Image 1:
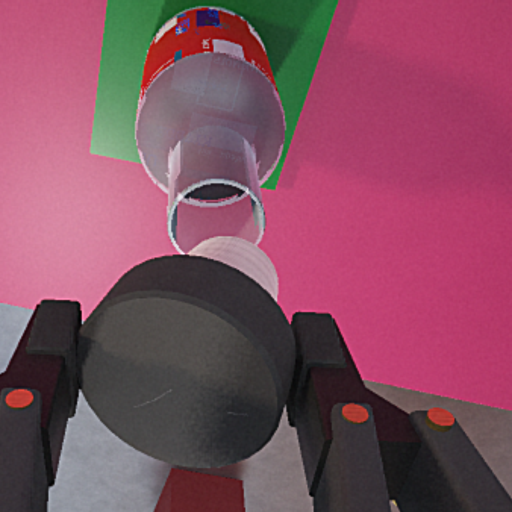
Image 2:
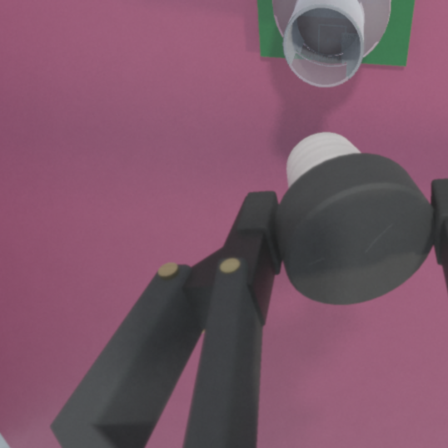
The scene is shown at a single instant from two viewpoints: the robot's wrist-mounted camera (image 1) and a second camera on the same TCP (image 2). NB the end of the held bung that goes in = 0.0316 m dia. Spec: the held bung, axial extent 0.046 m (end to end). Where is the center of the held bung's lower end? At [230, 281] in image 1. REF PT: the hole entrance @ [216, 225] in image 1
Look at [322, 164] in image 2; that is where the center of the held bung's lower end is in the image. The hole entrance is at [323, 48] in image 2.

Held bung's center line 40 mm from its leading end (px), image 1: [181, 372]
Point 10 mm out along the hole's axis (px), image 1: [217, 240]
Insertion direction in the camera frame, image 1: [0.00, -0.67, 0.74]
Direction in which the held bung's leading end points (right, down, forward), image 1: [0.30, -0.57, 0.76]
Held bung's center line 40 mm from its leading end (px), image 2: [358, 238]
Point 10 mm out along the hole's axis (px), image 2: [322, 55]
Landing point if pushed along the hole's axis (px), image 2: [330, 94]
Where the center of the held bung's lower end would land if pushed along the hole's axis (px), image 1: [220, 169]

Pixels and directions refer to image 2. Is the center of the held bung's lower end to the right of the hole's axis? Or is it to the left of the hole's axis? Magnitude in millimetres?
Right, 6 mm

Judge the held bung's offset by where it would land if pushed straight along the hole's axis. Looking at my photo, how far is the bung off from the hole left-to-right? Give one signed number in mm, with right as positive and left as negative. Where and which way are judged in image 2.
+6 mm

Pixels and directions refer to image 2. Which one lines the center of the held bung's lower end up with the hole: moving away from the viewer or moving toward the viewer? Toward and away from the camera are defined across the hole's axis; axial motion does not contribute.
Toward
